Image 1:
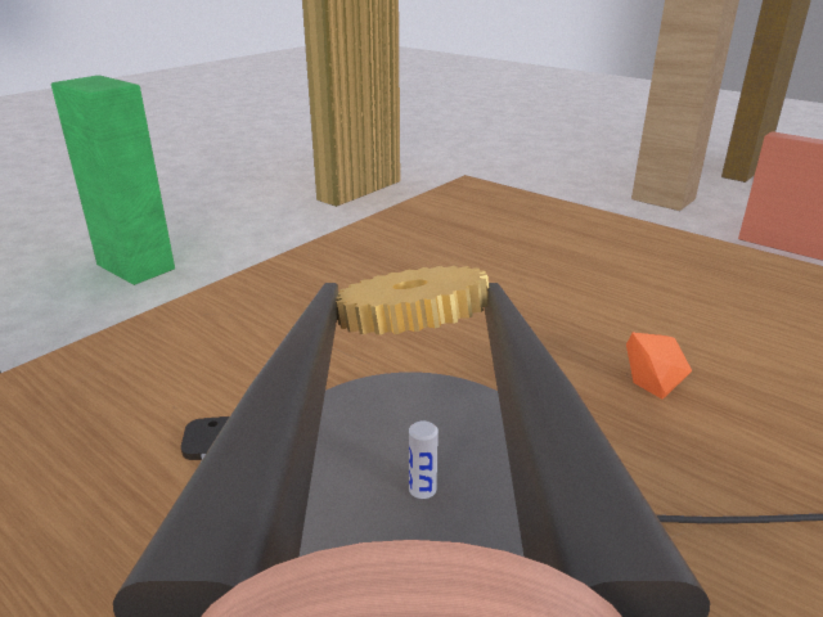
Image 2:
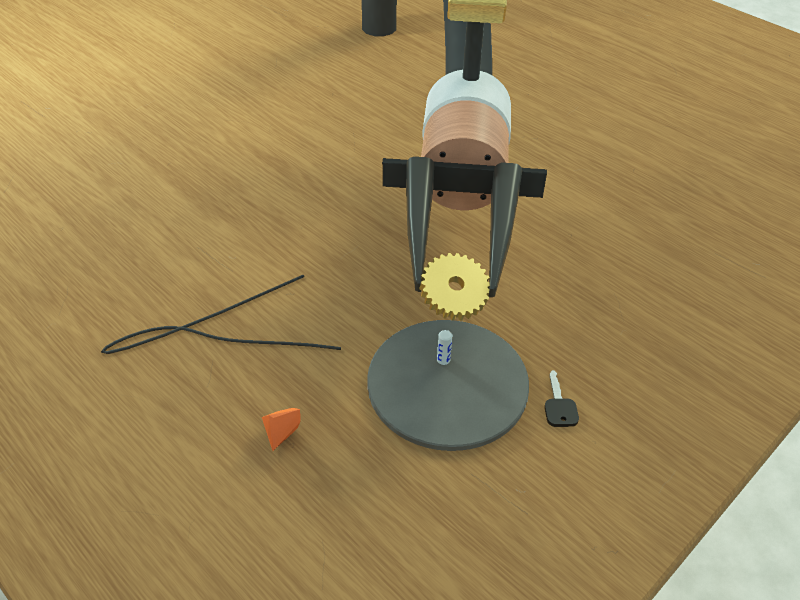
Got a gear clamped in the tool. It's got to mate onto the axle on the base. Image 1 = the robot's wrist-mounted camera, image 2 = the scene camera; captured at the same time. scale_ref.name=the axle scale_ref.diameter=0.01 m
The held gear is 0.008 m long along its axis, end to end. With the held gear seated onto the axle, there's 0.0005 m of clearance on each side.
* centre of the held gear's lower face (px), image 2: (454, 289)
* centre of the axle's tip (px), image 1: (423, 428)
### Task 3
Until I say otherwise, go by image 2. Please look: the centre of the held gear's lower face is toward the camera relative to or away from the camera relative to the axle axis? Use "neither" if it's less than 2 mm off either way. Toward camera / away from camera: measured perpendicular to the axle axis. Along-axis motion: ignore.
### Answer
neither
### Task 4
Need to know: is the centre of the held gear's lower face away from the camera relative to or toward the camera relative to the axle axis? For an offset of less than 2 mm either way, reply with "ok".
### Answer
ok
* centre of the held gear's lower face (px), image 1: (414, 310)
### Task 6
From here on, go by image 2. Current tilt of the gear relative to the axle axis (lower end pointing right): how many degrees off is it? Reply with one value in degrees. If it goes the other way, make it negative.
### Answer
-9
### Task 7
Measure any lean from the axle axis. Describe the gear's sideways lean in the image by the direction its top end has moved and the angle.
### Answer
Right, 9°
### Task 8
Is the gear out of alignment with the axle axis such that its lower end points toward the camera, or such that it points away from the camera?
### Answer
away
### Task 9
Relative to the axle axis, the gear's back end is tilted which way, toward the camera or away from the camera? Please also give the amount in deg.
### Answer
toward, 15°
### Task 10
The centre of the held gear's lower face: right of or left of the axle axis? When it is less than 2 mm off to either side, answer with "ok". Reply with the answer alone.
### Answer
right
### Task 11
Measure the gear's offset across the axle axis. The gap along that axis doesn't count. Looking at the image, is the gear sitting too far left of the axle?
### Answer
No
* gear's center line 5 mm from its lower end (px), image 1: (411, 294)
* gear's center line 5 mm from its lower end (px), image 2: (455, 285)
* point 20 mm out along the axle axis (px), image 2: (447, 315)
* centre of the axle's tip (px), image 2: (445, 334)
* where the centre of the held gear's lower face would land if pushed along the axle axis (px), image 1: (413, 427)
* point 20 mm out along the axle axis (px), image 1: (423, 380)
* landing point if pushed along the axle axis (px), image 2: (450, 335)
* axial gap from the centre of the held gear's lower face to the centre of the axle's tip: 46.3 mm
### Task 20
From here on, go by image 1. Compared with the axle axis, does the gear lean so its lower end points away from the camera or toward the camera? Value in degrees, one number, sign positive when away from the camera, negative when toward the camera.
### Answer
-15
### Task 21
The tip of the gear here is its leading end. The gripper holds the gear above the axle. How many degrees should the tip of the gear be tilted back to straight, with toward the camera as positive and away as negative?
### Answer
-15°
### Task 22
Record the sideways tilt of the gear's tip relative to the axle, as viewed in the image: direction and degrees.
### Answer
Right, 9°
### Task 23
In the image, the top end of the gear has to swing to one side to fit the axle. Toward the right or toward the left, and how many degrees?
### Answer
Toward the right, 9°
